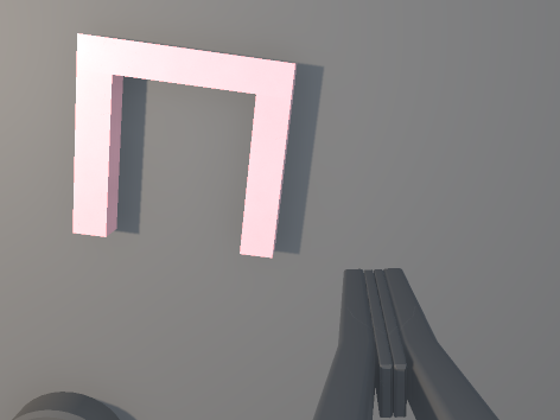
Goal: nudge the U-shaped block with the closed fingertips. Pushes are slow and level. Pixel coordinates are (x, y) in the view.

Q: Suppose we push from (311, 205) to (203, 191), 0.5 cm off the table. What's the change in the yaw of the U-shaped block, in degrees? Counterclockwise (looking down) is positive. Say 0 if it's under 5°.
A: -21

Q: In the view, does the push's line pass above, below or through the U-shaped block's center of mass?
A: Below it

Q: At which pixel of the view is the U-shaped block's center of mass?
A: (185, 128)

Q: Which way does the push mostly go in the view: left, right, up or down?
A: left
